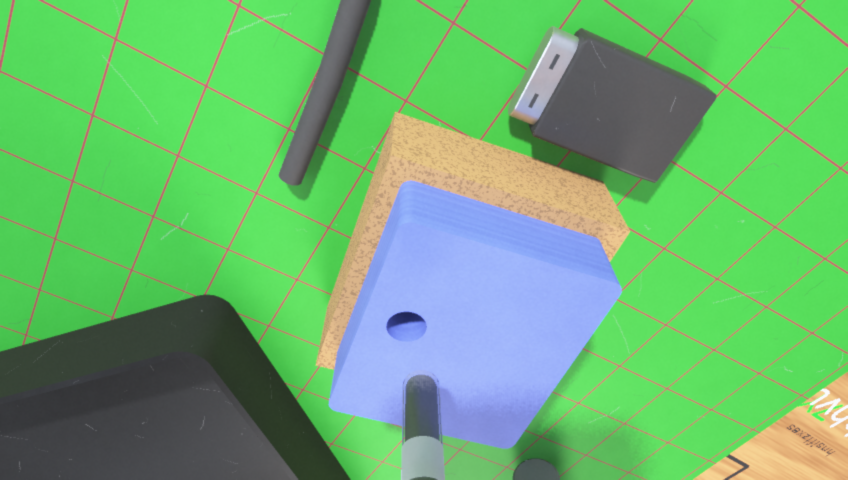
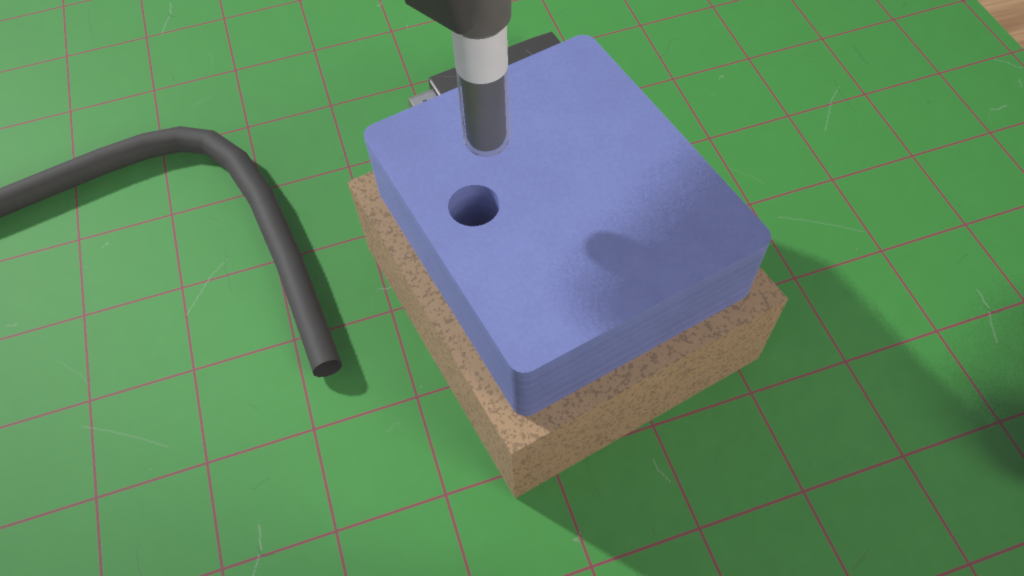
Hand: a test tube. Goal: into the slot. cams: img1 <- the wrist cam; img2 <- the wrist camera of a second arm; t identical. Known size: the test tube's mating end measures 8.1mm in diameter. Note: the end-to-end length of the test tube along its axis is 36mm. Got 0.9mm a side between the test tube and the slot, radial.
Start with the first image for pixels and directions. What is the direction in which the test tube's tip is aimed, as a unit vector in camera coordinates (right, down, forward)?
[-0.02, -0.56, 0.83]

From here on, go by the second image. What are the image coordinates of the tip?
[486, 141]

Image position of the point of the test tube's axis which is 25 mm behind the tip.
[479, 25]

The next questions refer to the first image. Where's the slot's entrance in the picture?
[406, 326]

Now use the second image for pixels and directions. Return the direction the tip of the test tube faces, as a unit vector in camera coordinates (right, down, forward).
[0.02, 0.53, 0.85]

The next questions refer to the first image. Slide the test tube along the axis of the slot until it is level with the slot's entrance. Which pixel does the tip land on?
[420, 331]

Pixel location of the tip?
[421, 381]

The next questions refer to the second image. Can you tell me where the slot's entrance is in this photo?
[473, 205]

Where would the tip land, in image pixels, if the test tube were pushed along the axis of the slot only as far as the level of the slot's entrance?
[491, 197]

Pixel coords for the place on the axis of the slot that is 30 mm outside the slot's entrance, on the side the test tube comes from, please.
[460, 90]

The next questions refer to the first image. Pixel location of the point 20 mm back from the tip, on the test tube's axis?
[422, 461]

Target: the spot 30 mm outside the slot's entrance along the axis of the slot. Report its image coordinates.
[403, 430]

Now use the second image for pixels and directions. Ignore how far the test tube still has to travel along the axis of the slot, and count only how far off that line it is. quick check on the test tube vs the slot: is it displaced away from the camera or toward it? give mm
away from the camera, 1.4 mm

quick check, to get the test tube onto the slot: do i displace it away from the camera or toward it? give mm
toward the camera, 1.4 mm
